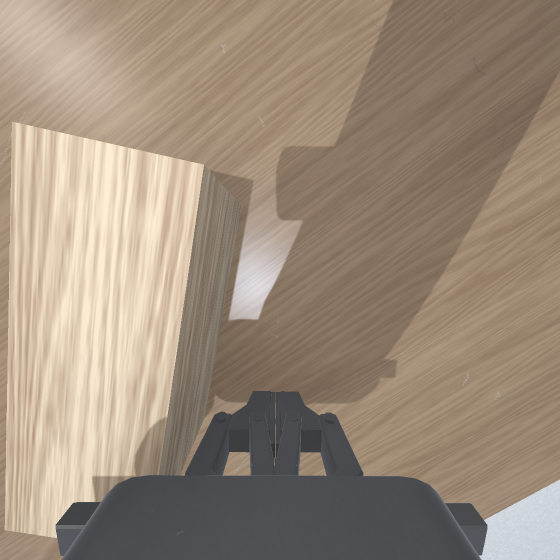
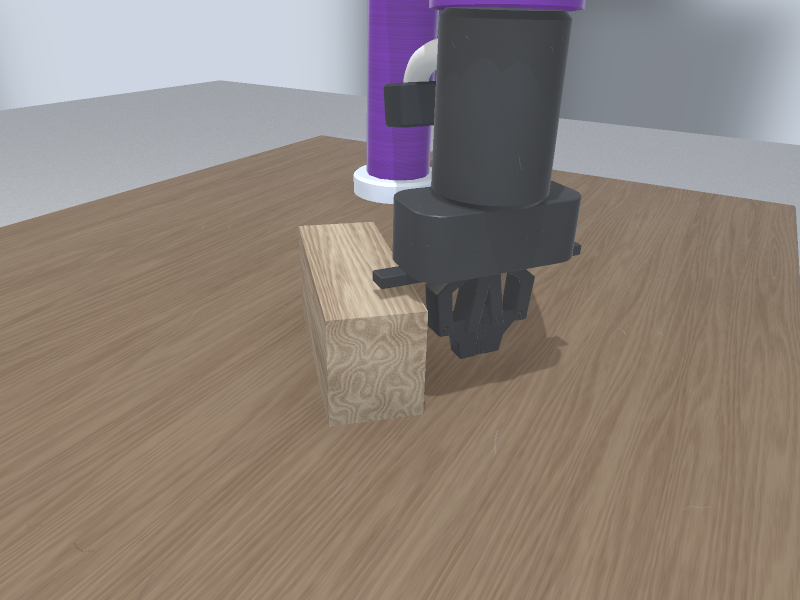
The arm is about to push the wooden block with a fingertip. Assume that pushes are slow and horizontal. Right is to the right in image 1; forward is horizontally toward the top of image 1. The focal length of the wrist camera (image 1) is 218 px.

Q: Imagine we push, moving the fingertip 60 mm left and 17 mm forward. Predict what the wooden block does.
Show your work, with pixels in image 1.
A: The push goes from (275, 400) to (153, 369).
In image 1, it goes mostly left.
The center of mass is at (148, 332). Projected to the push's height, it's at (166, 321).
The push's line passes below the center of mass.
Pushing left, below the center of mass, turns it clockwise.
Answer: It slides, and turns clockwise by about 40° (seen from above).
